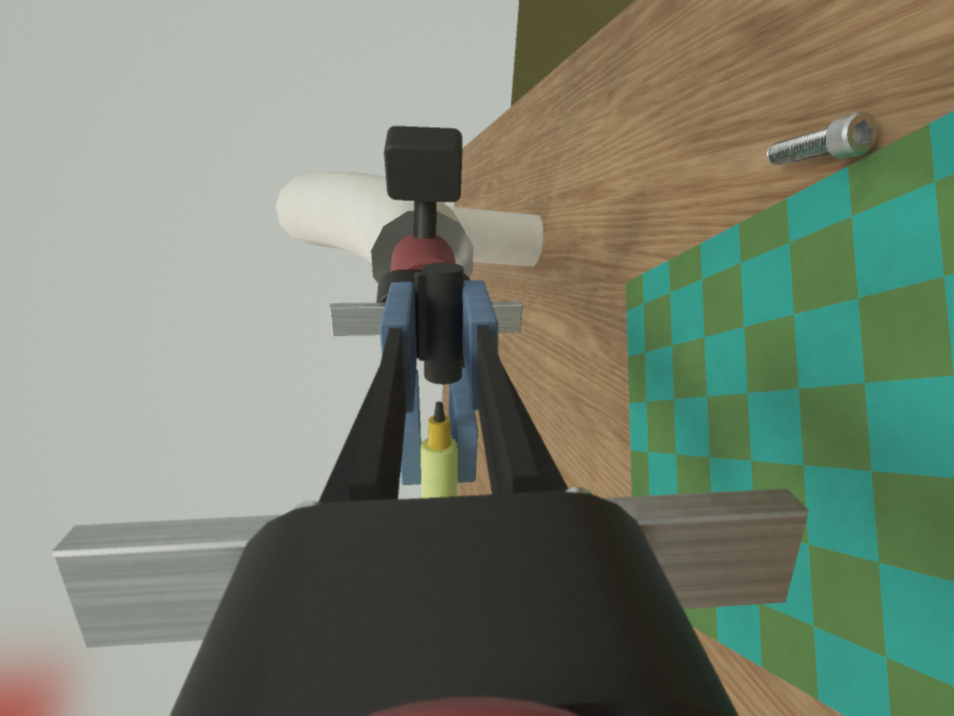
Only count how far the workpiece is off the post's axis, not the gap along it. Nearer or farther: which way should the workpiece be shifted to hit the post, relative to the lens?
Farther
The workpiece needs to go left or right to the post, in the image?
Left
